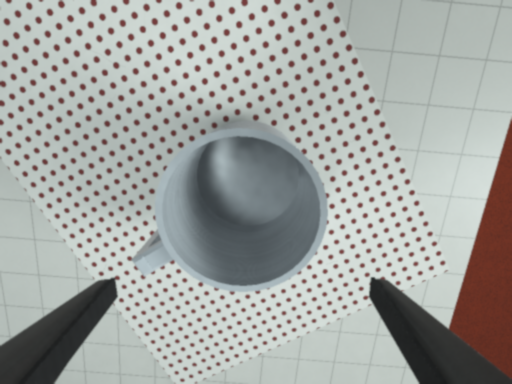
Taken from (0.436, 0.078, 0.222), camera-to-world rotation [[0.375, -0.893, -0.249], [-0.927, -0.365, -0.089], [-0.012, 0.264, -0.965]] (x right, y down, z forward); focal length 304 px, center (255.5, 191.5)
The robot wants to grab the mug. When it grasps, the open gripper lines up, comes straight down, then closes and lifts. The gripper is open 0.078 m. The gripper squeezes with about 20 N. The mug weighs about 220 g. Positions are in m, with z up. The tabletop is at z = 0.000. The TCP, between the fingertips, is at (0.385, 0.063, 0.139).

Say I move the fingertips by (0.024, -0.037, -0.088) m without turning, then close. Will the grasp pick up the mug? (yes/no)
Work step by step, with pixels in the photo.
Open fingertips: (257, 189) and (392, 189)
Their height above the table: 0.051 m
Way in: clear.
The fingers overlap it by 0.035 m from their tips.
Width at the pads: 0.002 m
Once gripped, the pads press on it head-on.
Weight: about 220 g
Center of mass: (237, 194), 0.044 m horizontally from the middle of where it's gripped
The pads can hold that.
Answer: yes

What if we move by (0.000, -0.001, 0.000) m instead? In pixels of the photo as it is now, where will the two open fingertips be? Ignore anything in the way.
(120, 288) and (372, 288)

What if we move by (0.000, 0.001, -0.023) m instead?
(141, 251) and (345, 251)

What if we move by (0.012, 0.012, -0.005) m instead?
(96, 233) and (345, 232)

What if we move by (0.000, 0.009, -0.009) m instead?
(103, 262) and (335, 262)

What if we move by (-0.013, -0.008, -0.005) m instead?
(135, 316) and (366, 316)

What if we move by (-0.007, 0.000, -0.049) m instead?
(160, 240) and (325, 239)

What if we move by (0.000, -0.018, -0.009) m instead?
(178, 289) and (406, 289)

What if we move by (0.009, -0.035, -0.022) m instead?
(238, 265) and (444, 265)
